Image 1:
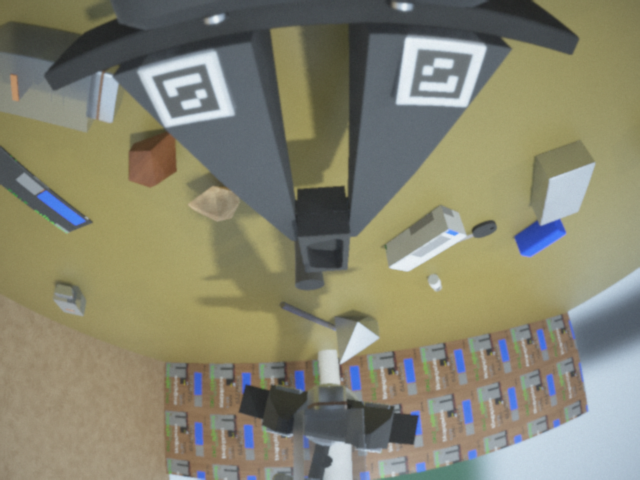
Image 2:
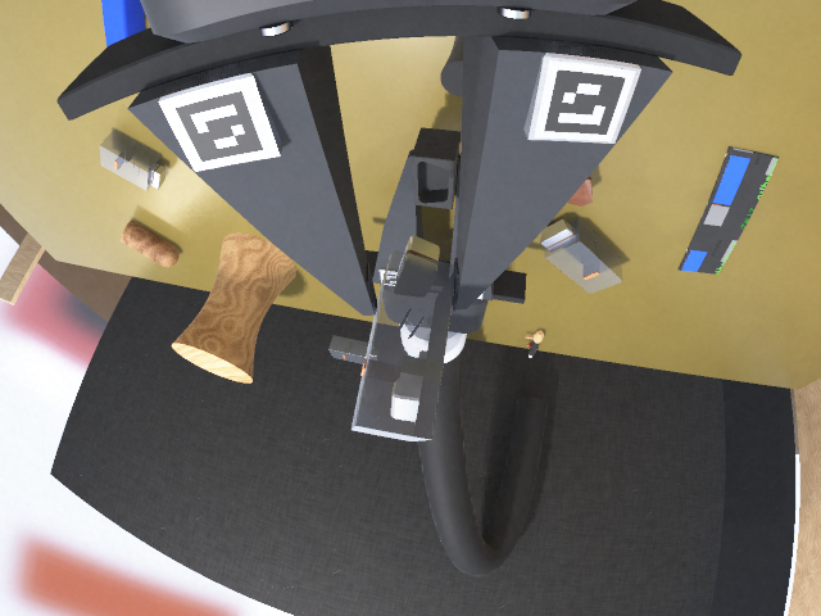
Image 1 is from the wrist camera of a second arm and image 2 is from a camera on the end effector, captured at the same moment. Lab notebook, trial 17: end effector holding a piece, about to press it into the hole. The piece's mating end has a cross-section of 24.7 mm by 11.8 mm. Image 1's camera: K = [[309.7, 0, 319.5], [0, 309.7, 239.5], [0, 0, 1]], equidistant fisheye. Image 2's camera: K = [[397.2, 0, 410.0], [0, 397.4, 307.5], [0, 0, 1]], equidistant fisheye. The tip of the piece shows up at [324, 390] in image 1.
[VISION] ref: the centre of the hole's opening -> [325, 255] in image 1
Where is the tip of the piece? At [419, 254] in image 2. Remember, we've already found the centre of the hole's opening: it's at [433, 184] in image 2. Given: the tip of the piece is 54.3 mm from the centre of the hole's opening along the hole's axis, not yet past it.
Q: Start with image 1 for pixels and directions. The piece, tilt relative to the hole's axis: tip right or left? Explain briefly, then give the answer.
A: Tip at [324, 390]
30 mm back along its center line: [326, 460]
If it were straight, that would be at [328, 459]
The difference has a component of 2.0 px left
At about 2.53 px/mm, that's 2.0 / 2.53 = 0.8 mm
Its tail end leans asin(0.8 / 30) = 2° that way, so its tip points right
=> Right
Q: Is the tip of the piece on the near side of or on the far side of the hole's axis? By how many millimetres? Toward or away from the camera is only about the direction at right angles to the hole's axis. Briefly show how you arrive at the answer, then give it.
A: Image 1: tip at [324, 390], hole at [325, 255]
Image 2: tip at [419, 254], hole at [433, 184]
Let g be the gap along the axis, d the offset away from image 1's camera, and s the offset to the right in image 1
s ≈ -3.6 mm
In image 1 it looks 55.5 mm out along the axis: 0.89 g + 0.45 d + 0.01 s = 55.5
In image 2 it looks 26.2 mm out along the axis: 0.69 g - 0.71 d + 0.11 s = 26.2
Solving: g = 54.5 mm, d = 15.5 mm
=> Far side, 15.5 mm
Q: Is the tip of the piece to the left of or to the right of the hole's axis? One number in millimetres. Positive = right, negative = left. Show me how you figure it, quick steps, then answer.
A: Tip at [324, 390], hole at [325, 255]
Gap along the axis ≈ 54.3 mm
Pushed straight in, it lands at [318, 271]
Its miss has a component of 8.2 px left
Scale that way ≈ 2.25 px/mm
Offset = 8.2 / 2.25 = 3.6 mm
=> -3.6
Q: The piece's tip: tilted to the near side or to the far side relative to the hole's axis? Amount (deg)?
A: Far side, 6 degrees
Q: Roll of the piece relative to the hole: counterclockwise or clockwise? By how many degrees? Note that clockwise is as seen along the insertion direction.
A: Clockwise, 14 degrees
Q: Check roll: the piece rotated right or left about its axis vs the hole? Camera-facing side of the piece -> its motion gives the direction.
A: Right
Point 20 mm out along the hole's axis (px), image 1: [328, 301]
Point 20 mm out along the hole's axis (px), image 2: [426, 214]
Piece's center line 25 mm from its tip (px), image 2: [408, 316]
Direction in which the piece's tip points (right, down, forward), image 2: [0.17, -0.91, 0.37]
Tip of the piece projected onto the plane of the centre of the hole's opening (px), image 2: [441, 161]
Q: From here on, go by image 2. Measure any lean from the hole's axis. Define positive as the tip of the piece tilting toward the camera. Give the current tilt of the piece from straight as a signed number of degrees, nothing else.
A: 6
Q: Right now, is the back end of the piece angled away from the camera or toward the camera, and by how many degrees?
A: Away from the camera, 6 degrees
